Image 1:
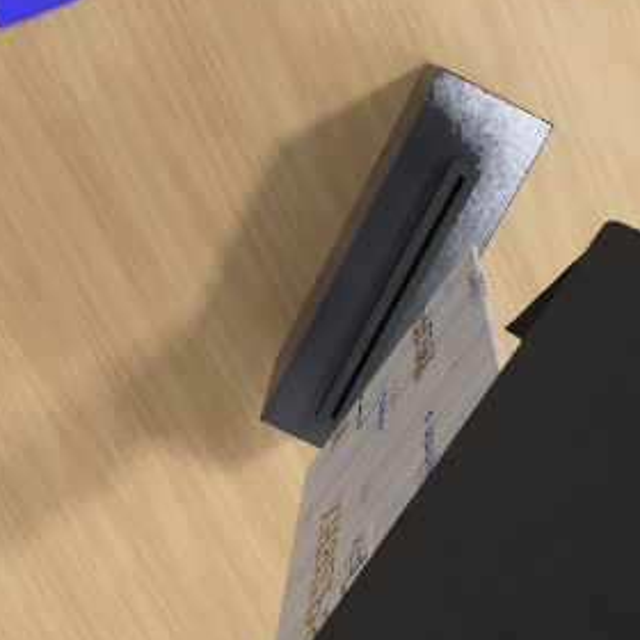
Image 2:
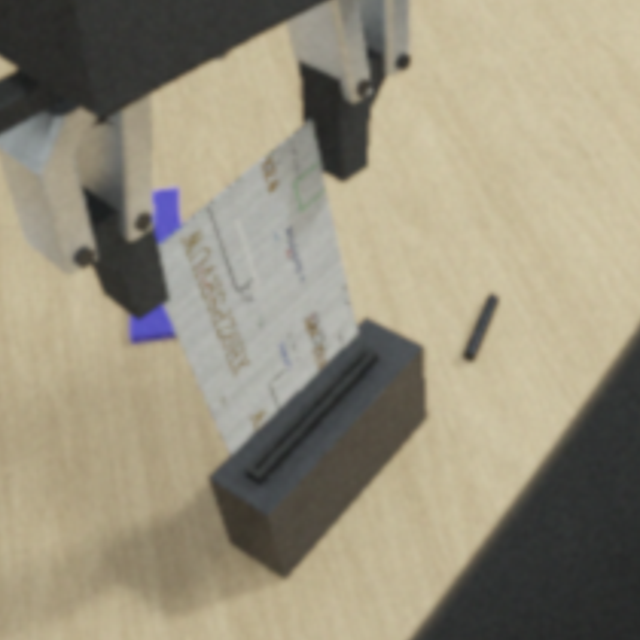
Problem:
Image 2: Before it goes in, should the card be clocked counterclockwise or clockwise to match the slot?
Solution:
counterclockwise

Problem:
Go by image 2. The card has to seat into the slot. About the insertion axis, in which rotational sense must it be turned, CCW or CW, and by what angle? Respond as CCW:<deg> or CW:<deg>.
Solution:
CCW:5.6

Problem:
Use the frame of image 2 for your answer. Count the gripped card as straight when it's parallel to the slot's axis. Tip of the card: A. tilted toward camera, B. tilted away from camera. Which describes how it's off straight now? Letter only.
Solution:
B

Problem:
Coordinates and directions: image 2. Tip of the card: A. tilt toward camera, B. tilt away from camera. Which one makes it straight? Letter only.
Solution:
A

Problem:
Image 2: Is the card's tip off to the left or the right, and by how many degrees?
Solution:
The right, 4.2°

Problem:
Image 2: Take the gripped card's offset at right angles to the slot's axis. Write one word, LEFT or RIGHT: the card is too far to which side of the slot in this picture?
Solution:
LEFT

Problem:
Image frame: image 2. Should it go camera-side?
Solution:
No.

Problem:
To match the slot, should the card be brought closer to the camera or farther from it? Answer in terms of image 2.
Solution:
Farther
